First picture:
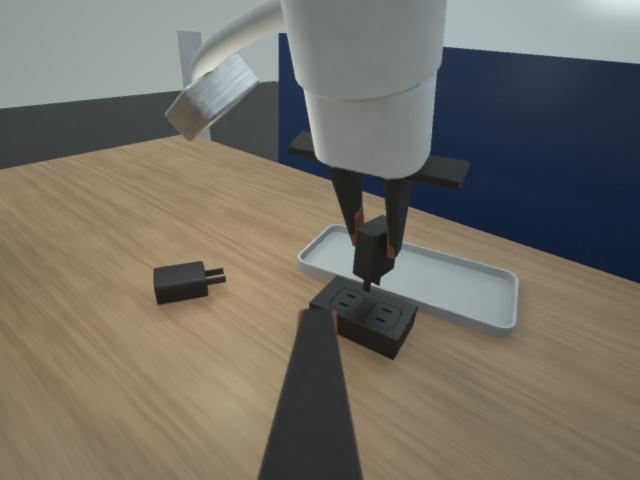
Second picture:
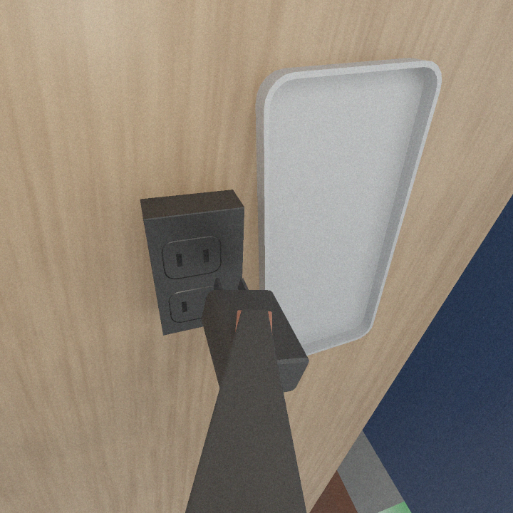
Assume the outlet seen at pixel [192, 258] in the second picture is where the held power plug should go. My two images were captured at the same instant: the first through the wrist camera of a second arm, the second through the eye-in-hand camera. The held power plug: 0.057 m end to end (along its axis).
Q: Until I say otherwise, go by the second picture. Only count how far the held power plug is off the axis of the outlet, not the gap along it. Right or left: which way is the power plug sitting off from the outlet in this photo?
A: right
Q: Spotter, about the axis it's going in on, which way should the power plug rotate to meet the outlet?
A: Counterclockwise
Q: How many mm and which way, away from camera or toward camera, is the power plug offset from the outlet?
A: 15.6 mm away from the camera.
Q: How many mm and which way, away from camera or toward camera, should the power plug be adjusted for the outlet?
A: 15.6 mm toward the camera.
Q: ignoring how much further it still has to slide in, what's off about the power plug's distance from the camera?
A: it's too far
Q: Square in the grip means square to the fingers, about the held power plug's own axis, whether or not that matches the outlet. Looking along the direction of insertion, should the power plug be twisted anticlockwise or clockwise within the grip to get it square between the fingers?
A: anticlockwise
